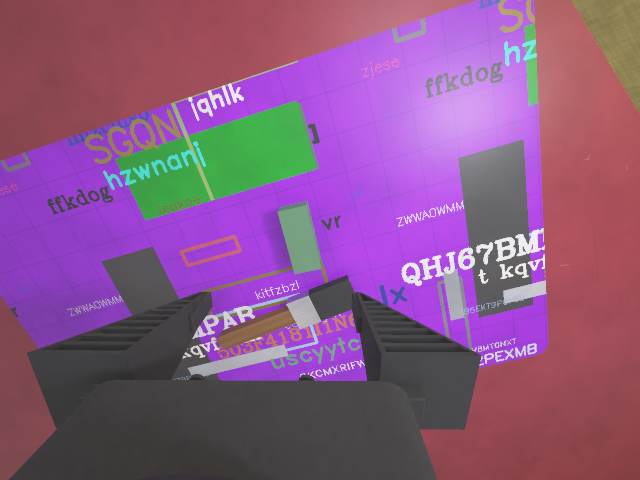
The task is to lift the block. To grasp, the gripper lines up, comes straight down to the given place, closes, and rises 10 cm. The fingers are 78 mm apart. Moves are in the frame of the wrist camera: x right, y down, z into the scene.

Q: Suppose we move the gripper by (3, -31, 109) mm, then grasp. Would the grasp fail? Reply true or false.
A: false

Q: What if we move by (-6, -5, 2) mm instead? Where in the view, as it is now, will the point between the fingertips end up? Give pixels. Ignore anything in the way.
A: (271, 289)

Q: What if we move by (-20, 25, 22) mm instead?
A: (255, 330)
